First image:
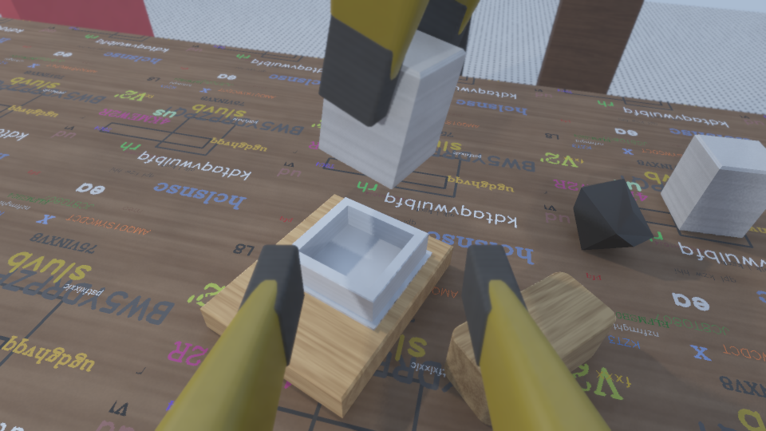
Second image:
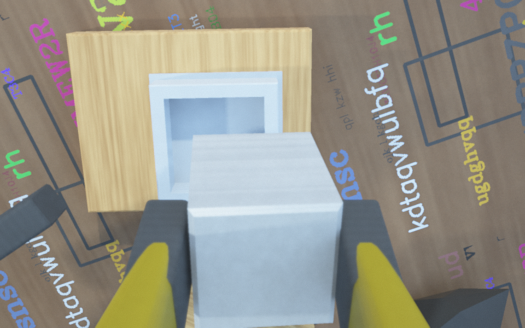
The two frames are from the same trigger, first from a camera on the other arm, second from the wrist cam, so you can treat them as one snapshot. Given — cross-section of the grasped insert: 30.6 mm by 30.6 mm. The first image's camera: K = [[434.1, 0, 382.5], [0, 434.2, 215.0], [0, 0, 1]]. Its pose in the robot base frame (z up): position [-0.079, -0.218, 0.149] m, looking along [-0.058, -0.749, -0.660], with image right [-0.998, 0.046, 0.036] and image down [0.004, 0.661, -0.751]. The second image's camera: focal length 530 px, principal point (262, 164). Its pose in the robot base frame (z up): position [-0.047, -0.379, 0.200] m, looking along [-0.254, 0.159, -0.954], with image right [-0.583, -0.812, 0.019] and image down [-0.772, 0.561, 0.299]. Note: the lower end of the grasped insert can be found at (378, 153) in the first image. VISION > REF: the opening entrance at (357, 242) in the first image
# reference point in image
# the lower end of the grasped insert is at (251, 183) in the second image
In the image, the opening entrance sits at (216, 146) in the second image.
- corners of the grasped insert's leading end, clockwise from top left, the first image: (323, 151), (368, 123), (429, 155), (389, 188)
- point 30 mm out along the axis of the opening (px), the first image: (357, 182)
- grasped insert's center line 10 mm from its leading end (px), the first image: (383, 129)
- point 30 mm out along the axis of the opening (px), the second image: (209, 174)
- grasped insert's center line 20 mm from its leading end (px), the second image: (257, 221)
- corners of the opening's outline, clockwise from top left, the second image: (163, 98), (264, 96), (266, 191), (170, 193)
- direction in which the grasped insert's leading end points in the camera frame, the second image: [-0.09, -0.42, 0.90]
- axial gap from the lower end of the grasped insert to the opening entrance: 36.1 mm
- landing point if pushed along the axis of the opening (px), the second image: (251, 148)
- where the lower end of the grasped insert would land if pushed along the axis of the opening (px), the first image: (375, 226)
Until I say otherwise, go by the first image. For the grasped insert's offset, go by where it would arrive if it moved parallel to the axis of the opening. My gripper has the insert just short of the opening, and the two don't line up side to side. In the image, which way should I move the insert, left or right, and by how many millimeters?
Left, 7.3 mm
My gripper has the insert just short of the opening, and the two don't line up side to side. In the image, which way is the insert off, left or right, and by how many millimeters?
Right, 7.3 mm
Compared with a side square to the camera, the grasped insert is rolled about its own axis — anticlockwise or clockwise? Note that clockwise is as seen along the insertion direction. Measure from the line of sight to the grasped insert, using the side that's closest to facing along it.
clockwise
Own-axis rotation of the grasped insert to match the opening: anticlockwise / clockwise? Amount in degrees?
1 degree anticlockwise
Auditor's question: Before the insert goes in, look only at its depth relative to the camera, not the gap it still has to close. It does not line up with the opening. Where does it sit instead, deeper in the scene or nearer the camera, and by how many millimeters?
Deeper in the scene, 9.6 mm
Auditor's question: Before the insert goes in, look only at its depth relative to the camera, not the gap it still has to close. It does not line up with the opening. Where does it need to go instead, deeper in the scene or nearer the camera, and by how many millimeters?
Nearer the camera, 9.6 mm
